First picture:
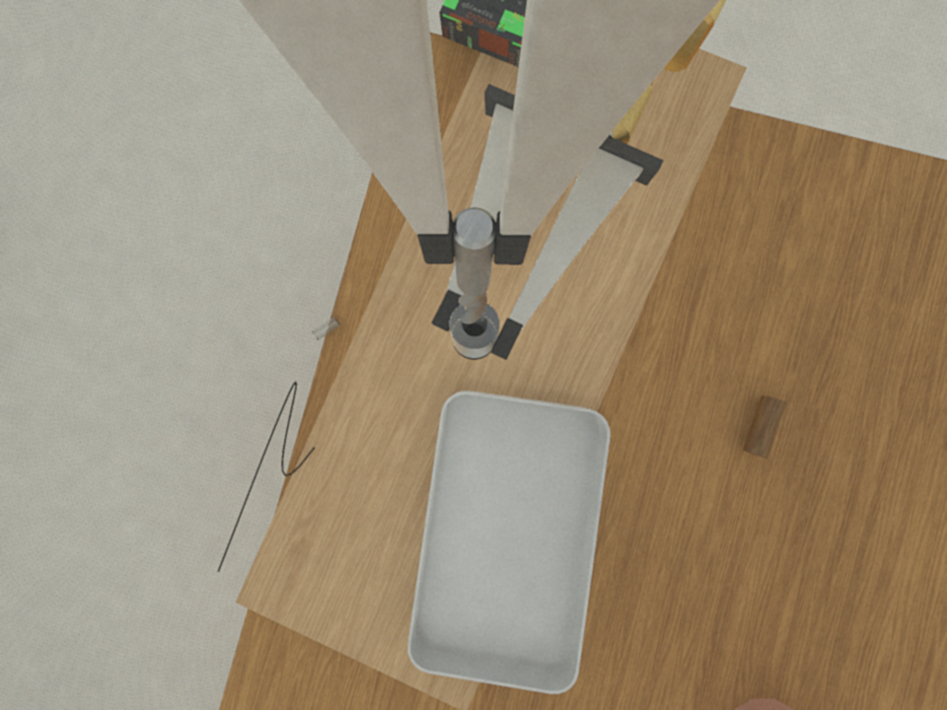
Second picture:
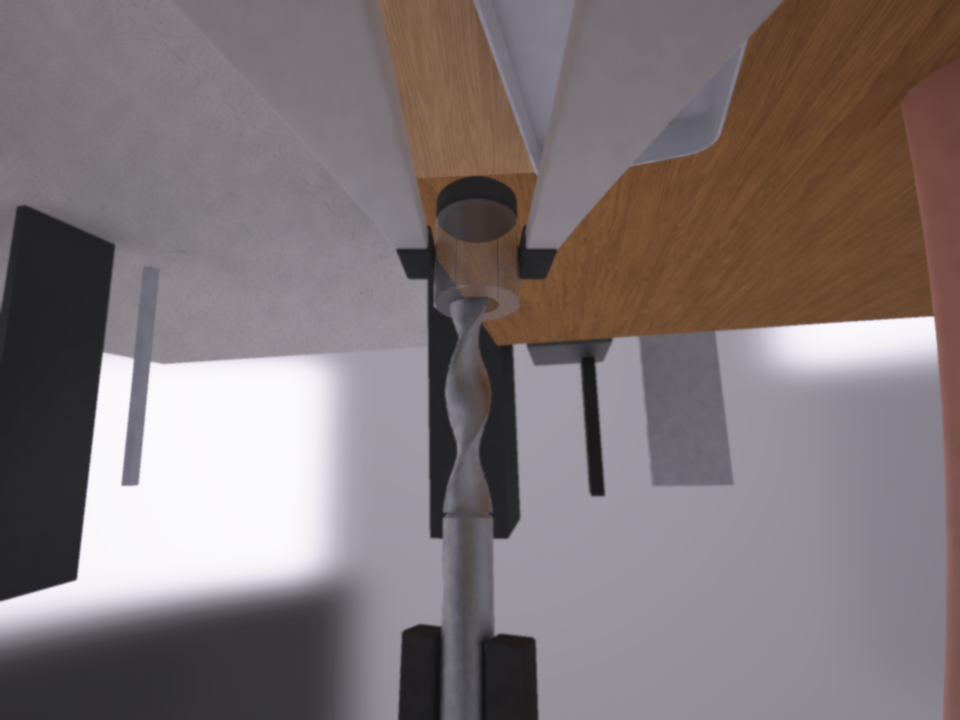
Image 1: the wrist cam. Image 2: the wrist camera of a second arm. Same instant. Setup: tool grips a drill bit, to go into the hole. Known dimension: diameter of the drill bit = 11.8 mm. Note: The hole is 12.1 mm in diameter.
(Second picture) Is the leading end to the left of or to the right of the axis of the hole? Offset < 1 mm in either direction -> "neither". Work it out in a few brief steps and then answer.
Leading end at (468, 302), hole at (476, 305)
Gap along the axis ≈ 0.2 mm
Pushed straight in, it lands at (468, 301)
Its miss has a component of 8.2 px to the left
Scale that way ≈ 3.65 px/mm
Offset = 8.2 / 3.65 = 2.2 mm
=> left

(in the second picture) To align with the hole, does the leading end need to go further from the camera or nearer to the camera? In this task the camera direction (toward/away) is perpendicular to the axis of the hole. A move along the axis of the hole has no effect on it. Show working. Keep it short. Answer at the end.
The second picture: leading end at (468, 302), hole at (476, 305)
The first picture: leading end at (472, 317), hole at (474, 324)
Let g be the gap along the axis, d the offset away from the second picture's camera, and s the offset to the right in the second picture
s ≈ -2.2 mm
In the second picture it looks -0.8 mm out along the axis: 0.91 g + 0.41 d = -0.8
In the first picture it looks 2.9 mm out along the axis: 0.23 g - 0.88 d - 0.41 s = 2.9
Solving: g = 0.1 mm, d = -2.2 mm
=> further
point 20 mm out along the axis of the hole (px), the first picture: (474, 313)
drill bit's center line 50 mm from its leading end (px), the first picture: (473, 284)
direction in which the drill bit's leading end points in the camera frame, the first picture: [0.00, 0.16, 0.99]
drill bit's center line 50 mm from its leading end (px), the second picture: (468, 493)
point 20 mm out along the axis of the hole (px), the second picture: (476, 374)
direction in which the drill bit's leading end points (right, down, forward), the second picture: [0.00, -0.95, 0.30]
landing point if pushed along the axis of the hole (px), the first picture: (472, 318)

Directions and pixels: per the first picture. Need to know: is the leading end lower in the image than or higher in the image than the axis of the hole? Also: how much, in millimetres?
higher, 3.0 mm
